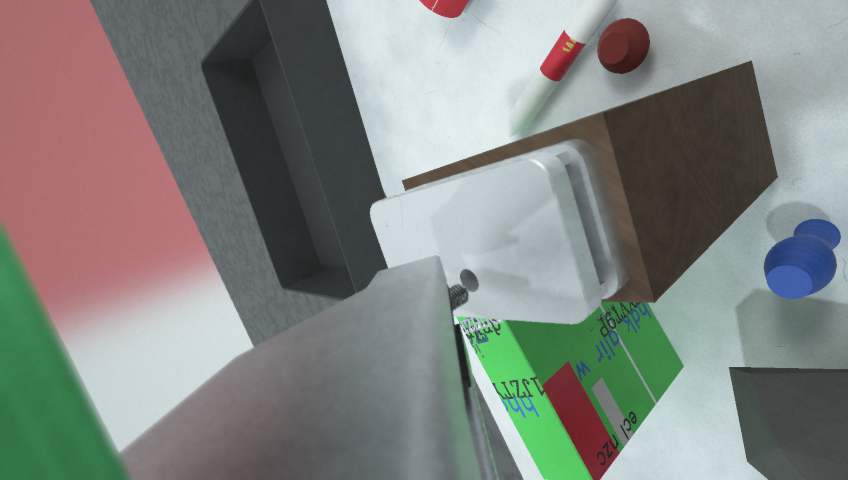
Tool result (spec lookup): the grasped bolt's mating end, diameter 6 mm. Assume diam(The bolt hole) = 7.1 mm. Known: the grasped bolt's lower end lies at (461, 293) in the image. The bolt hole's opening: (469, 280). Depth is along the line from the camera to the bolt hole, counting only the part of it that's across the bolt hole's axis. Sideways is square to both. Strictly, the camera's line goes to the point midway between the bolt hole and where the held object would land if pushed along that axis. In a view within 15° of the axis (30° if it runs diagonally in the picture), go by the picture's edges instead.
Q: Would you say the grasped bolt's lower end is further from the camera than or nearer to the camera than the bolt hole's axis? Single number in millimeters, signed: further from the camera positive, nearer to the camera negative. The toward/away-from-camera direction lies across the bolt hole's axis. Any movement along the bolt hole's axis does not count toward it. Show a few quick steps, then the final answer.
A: Tip at (461, 293), bolt hole at (469, 280)
Gap along the axis ≈ 6.0 mm
Pushed straight in, it lands at (476, 284)
Its miss has a component of 4.1 px nearer to the camera
Scale that way ≈ 2.25 px/mm
Offset = 4.1 / 2.25 = 1.8 mm
So: -1.8
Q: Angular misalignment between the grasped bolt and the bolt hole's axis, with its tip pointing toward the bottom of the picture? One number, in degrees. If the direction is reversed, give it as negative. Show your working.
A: Tip at (461, 293)
10 mm back along its center line: (436, 308)
If it were straight, that would be at (436, 308)
The difference has a component of 0.6 px toward the top of the picture
At about 3.87 px/mm, that's 0.6 / 3.87 = 0.2 mm
Its back end leans asin(0.2 / 10) = 1° that way, so its tip points toward the bottom of the picture
So: 1
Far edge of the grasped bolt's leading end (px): (456, 296)
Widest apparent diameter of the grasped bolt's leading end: 21 px
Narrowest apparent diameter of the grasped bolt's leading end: 13 px
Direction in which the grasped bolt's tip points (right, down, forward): [0.72, -0.31, 0.62]
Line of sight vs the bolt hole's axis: 50°
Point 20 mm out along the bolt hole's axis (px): (418, 311)
